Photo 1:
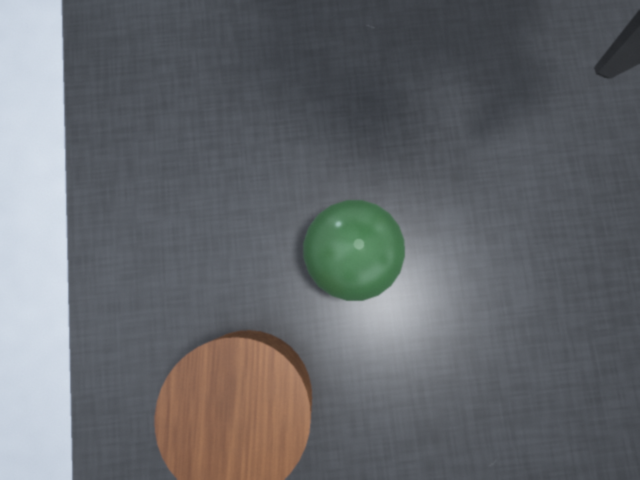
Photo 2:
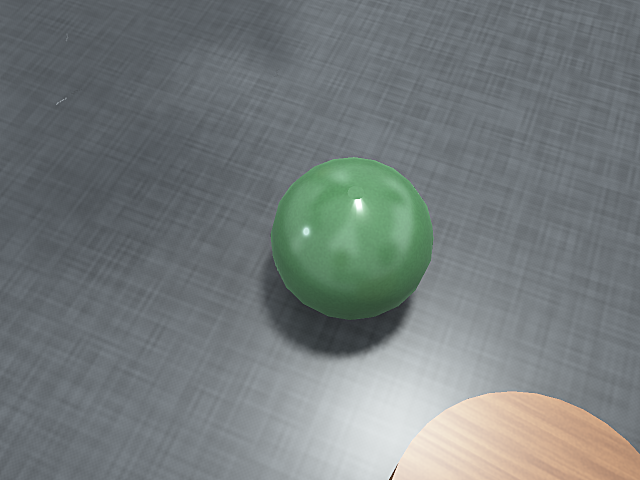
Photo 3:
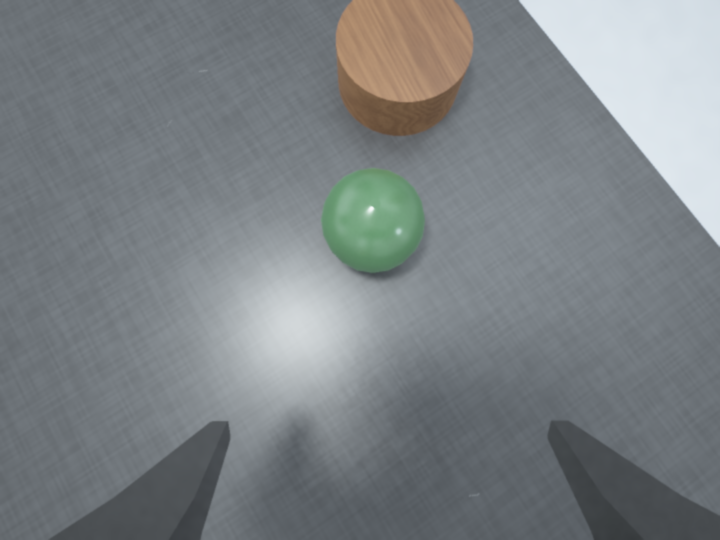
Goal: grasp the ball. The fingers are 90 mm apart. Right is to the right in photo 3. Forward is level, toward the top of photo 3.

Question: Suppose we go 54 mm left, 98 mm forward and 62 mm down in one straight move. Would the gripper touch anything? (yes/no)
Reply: yes
